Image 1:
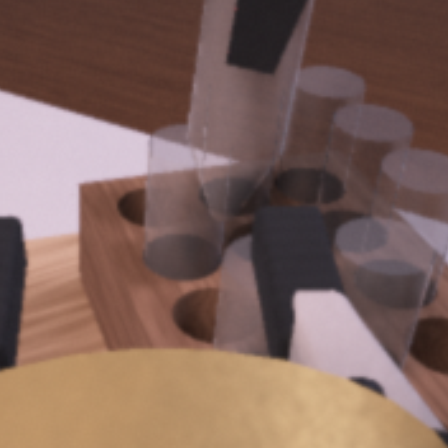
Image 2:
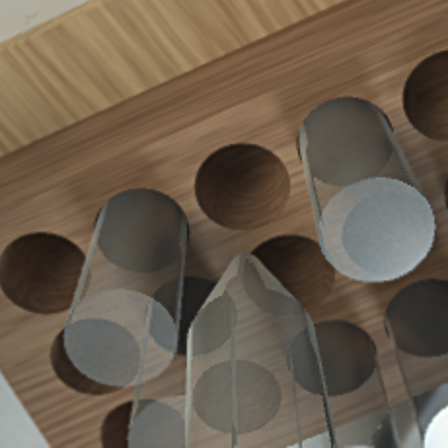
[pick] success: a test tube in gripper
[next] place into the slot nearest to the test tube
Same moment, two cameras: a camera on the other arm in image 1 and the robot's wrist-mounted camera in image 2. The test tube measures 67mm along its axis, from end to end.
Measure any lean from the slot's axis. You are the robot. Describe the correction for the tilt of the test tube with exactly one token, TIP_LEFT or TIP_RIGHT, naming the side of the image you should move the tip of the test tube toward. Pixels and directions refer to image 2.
TIP_RIGHT
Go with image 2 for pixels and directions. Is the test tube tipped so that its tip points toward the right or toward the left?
Its tip points toward the left.
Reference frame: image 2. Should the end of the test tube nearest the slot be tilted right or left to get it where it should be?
right
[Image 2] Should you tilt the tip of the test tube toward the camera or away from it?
away
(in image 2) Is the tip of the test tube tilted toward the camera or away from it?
toward
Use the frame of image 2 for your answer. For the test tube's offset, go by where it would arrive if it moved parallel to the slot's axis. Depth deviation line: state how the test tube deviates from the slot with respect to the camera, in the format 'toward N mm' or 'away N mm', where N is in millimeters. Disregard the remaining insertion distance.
toward 1 mm
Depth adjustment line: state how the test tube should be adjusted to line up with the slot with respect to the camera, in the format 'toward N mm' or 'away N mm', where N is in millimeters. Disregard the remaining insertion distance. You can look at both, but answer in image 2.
away 1 mm
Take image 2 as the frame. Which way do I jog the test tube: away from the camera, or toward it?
away
